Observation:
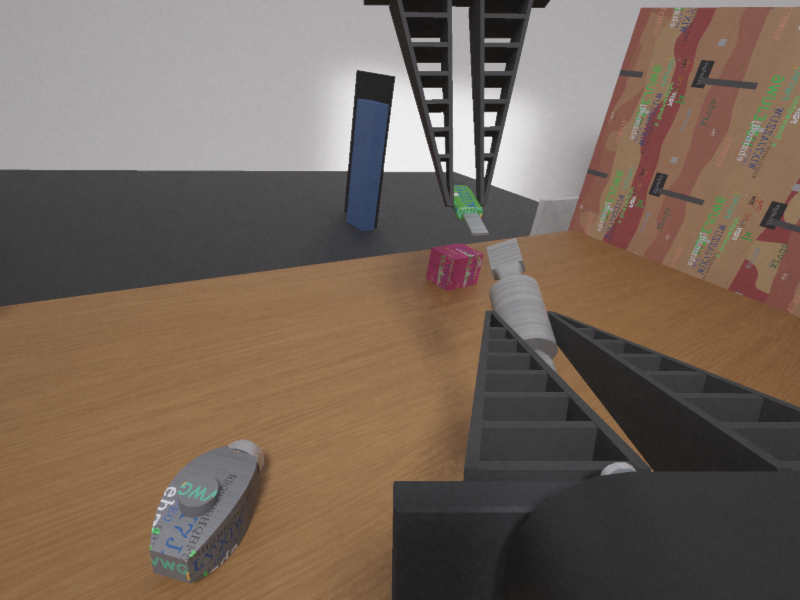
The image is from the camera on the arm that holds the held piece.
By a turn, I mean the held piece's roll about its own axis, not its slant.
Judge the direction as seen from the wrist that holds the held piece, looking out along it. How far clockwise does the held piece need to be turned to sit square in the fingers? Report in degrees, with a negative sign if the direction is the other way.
24.9
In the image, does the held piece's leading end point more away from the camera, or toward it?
Away
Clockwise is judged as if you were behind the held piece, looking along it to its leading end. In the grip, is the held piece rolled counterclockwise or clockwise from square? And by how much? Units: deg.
Counterclockwise, 24.9 degrees
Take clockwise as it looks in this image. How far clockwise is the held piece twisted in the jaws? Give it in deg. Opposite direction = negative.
-24.9
